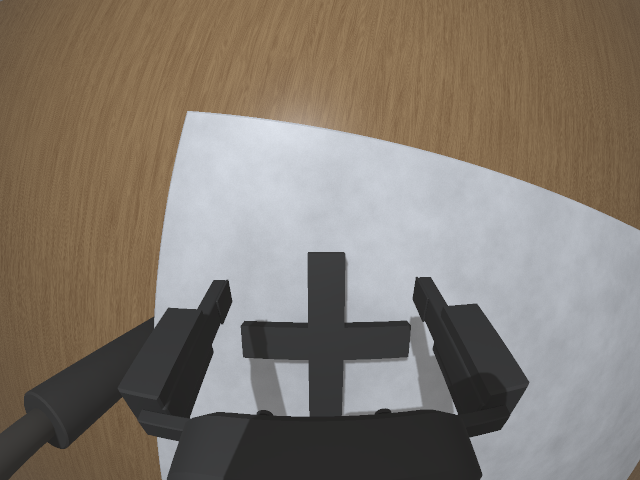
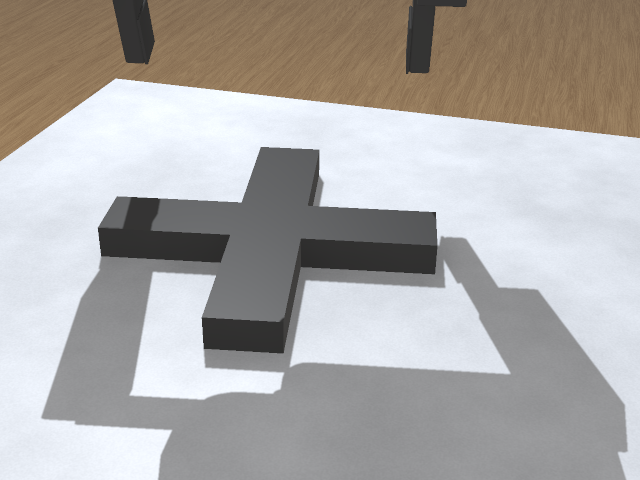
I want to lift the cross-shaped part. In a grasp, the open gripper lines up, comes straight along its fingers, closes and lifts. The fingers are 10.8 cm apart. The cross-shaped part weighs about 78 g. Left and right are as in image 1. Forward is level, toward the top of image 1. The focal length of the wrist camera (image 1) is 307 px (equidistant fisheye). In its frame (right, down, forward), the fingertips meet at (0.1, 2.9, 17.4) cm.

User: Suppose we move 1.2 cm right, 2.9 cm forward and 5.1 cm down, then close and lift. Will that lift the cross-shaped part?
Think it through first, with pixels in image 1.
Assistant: Open fingertips: (264, 236) and (409, 234)
Their height above the table: 1.1 cm
Way in: clear.
Between the pads: nothing. They close 0.3 cm to the side of it.
Answer: No.

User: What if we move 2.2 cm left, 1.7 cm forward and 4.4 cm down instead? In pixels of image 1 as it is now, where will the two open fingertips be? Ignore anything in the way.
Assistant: (218, 254) and (366, 252)

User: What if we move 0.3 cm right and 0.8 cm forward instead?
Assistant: (234, 276) and (418, 274)

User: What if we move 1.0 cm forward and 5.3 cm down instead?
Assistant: (250, 262) and (393, 260)

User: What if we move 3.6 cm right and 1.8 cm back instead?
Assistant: (291, 321) and (465, 313)
